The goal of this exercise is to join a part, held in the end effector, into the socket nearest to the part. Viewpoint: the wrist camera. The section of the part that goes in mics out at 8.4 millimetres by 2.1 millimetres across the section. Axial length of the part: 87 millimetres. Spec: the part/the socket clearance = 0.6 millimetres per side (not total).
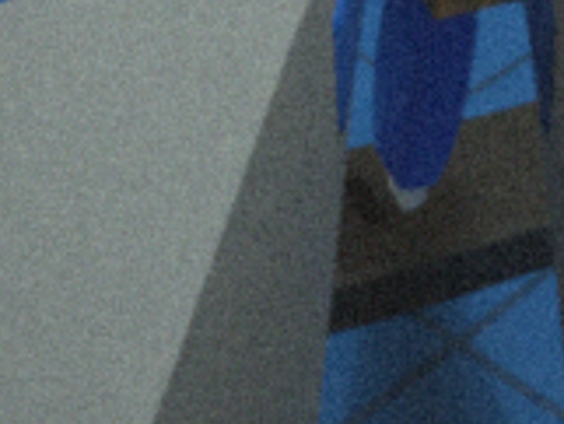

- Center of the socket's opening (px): (366, 200)
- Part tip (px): (400, 197)
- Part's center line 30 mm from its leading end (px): (427, 31)
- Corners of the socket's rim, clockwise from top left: (341, 180), (363, 175), (391, 221), (368, 227)
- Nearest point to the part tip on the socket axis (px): (366, 177)
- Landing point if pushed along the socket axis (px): (399, 221)
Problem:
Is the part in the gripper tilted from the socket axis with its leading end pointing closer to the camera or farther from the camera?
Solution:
Farther
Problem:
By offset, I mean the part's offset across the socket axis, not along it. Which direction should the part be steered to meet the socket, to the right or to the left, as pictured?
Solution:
It should be steered to the left.
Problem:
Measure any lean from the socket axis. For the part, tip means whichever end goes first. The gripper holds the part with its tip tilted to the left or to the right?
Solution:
The tip is tilted to the left.
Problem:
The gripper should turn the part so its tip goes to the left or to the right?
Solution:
So the tip goes to the right.
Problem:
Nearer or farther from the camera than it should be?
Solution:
nearer
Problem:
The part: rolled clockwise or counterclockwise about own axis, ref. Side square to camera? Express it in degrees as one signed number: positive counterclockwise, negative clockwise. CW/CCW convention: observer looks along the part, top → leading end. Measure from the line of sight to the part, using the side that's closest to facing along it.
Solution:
31
